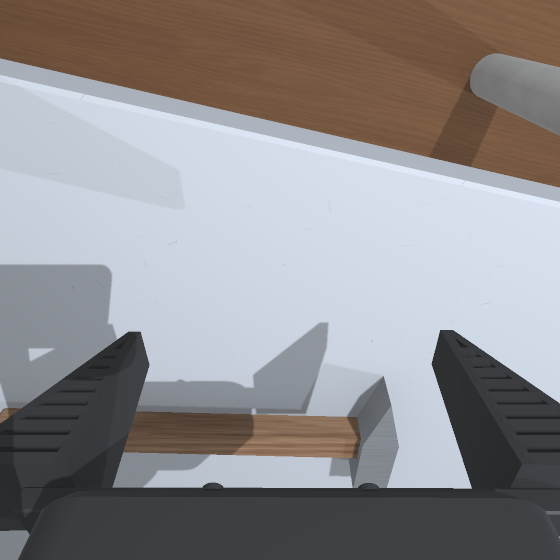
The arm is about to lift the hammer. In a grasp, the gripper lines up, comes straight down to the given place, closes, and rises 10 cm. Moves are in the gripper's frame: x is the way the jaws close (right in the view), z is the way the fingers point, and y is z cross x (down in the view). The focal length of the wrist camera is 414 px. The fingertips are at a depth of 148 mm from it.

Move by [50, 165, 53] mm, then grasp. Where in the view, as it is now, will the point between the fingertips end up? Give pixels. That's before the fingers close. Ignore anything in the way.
[363, 474]

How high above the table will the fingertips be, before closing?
7 mm

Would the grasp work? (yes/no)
yes
